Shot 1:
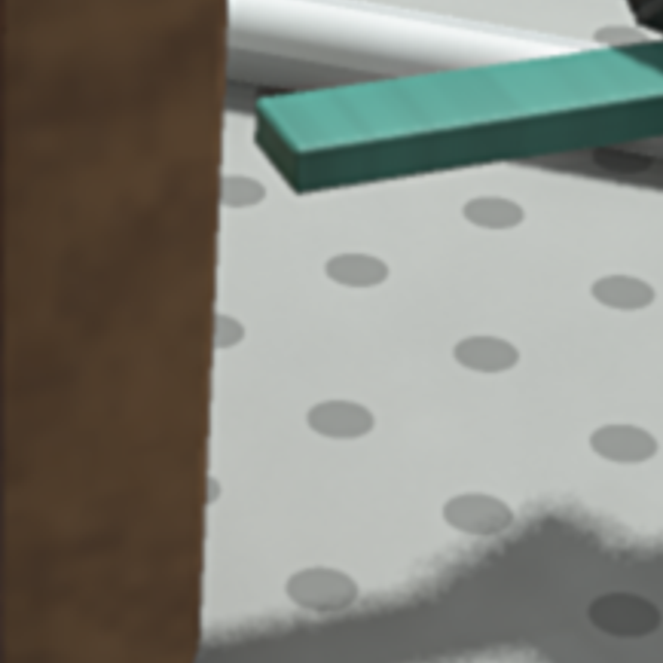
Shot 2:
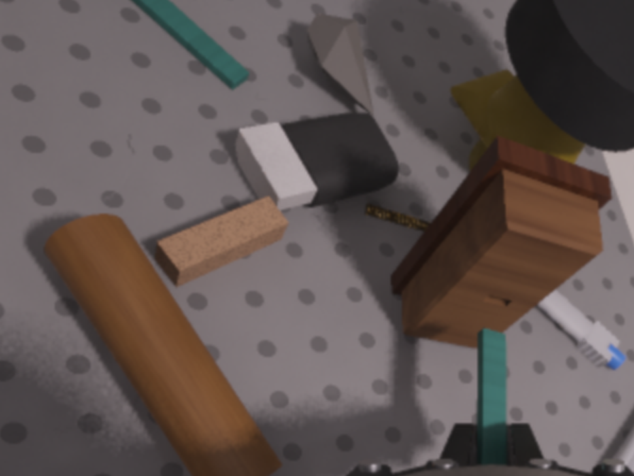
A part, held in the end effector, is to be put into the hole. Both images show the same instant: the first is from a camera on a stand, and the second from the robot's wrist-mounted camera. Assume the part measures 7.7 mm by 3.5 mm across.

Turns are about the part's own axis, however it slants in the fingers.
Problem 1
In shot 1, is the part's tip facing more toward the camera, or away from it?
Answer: toward
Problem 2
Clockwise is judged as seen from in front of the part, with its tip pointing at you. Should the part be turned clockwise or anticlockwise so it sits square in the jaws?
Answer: clockwise
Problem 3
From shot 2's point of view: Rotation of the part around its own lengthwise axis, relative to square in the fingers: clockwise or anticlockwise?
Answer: clockwise
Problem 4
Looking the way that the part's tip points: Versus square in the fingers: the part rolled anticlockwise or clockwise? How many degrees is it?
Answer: clockwise, 31°
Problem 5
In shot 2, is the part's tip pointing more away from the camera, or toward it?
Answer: away
